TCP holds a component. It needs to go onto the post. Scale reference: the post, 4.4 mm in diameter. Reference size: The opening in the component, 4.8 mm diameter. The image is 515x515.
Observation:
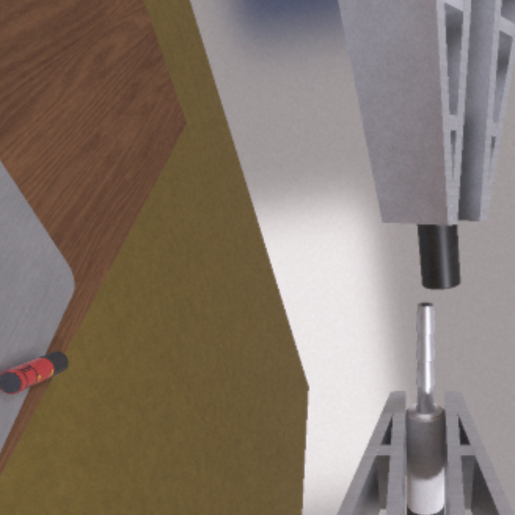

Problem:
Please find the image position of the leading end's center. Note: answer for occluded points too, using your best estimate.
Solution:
[441, 284]

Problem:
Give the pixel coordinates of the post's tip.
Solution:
[425, 304]

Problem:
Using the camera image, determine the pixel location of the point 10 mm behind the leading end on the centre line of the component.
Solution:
[438, 240]

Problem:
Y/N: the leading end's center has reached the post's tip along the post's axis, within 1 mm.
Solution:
no

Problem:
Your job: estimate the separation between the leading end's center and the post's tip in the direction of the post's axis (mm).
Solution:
3.3 mm

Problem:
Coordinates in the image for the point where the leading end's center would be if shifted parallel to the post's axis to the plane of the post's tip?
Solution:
[441, 298]

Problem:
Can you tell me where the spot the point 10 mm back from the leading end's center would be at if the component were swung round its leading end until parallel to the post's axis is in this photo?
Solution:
[441, 241]

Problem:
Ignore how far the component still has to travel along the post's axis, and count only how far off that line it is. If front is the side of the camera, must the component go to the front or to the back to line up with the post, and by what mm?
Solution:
To the front, 4.3 mm.

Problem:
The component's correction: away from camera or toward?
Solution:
Toward the camera.

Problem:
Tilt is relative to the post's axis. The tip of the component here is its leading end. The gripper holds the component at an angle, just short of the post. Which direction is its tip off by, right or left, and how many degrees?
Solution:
Right, 4 degrees

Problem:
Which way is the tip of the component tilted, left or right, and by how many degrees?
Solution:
Right, 4 degrees
